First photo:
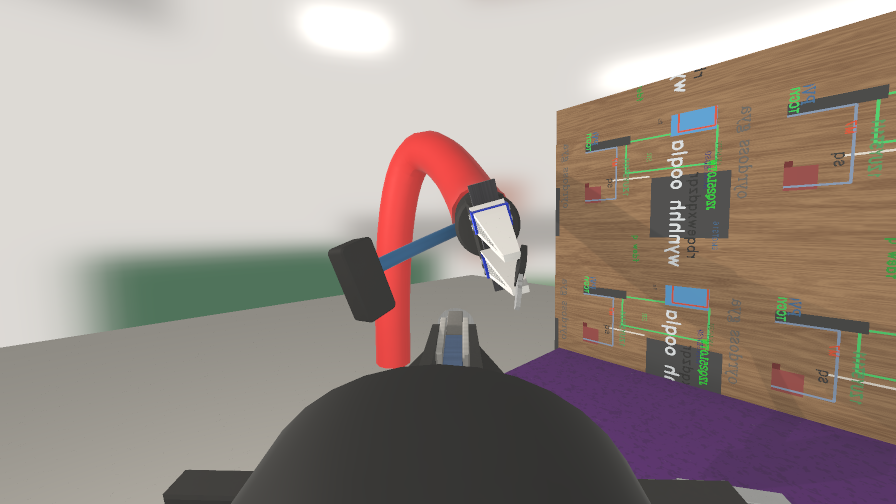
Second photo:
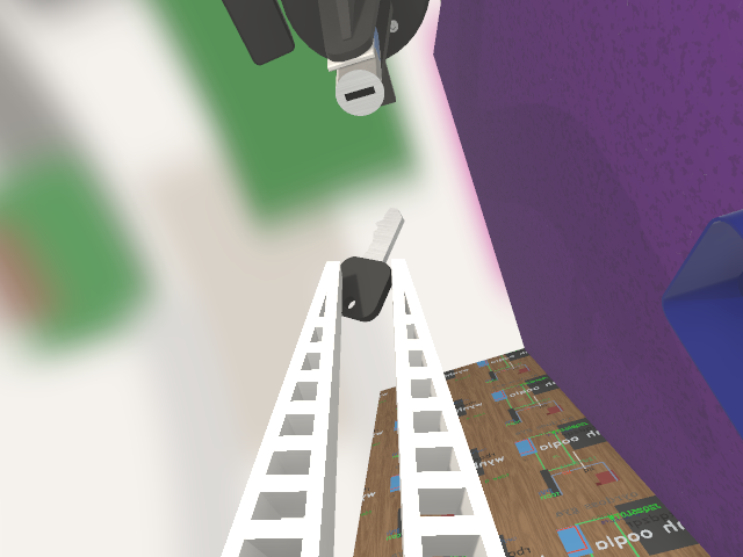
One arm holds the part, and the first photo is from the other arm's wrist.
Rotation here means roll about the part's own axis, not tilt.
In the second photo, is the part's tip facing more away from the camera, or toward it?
Away

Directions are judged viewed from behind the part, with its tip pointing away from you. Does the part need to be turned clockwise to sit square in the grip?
Yes

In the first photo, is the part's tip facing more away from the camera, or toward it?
Toward

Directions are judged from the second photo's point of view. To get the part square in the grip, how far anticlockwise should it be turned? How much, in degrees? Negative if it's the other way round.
-26
